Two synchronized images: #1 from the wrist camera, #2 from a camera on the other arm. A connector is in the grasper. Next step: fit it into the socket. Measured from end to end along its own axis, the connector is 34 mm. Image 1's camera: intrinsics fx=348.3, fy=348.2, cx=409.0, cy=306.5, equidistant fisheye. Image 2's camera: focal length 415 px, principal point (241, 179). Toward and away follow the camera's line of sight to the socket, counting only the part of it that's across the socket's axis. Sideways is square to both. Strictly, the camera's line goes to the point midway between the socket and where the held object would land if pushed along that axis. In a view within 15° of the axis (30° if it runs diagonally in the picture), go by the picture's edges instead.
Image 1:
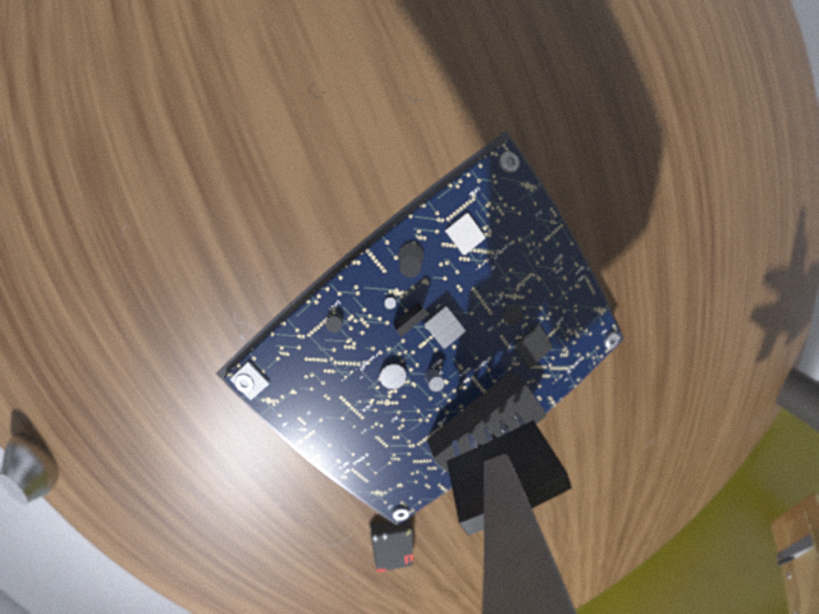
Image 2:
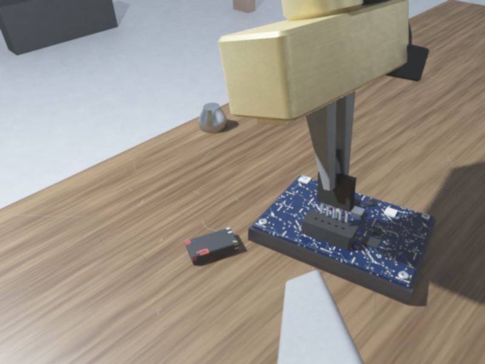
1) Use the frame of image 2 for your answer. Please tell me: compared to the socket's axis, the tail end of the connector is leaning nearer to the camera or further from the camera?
further

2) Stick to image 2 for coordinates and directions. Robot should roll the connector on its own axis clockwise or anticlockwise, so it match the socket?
anticlockwise

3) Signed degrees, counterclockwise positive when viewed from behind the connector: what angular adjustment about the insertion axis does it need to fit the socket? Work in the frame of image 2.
+12

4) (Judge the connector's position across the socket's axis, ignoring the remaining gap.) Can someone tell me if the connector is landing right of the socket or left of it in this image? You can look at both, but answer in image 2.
It's landing right of it.

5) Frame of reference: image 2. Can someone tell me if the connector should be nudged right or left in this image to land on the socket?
It should be nudged left.

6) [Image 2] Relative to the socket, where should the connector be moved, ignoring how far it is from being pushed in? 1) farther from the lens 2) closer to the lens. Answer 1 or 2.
2

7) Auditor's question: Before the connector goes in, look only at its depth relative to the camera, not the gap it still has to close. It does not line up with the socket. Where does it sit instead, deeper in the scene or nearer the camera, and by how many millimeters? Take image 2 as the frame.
Deeper in the scene, 6 mm
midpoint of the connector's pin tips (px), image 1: (485, 428)
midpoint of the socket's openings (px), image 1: (492, 437)
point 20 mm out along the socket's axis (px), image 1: (519, 475)
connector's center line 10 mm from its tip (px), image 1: (493, 447)
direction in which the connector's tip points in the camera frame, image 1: [-0.03, -0.23, 0.97]
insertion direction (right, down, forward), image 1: [-0.17, -0.22, 0.96]
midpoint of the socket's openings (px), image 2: (329, 223)
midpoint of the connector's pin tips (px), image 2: (333, 217)
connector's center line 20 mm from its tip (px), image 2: (335, 192)
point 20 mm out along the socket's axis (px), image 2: (333, 200)
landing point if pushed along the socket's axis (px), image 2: (333, 219)
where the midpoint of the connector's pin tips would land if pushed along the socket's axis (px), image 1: (483, 426)
